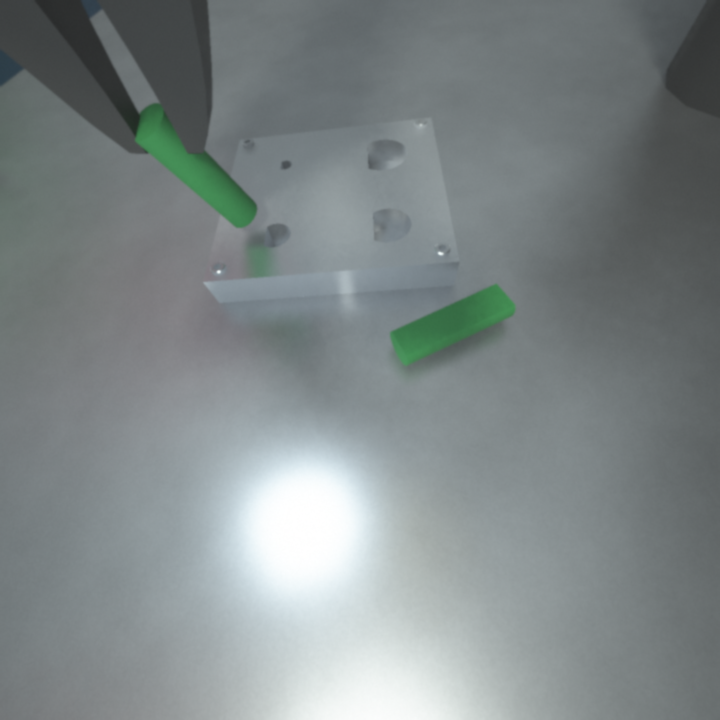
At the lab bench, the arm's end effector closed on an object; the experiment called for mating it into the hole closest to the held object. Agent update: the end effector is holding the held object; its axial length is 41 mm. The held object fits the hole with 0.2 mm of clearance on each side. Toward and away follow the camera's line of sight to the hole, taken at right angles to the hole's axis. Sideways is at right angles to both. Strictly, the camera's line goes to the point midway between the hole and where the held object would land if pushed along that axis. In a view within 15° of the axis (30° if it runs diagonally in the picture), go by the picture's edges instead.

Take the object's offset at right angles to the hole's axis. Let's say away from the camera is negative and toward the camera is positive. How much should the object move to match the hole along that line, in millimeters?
+10.2 mm

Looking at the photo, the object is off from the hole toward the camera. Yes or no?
No

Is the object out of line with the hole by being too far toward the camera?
No

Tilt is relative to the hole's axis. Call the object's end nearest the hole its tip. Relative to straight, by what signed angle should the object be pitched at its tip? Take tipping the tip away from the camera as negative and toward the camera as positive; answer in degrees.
+5°

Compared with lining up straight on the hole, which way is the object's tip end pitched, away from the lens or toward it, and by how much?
Away from the lens, 5°

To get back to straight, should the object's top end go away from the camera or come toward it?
Away

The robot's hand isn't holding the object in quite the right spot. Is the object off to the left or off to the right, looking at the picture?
It's off to the left.

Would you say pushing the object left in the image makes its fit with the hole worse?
Yes

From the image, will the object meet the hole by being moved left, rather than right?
No

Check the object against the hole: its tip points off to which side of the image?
Right

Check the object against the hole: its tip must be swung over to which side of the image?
Left
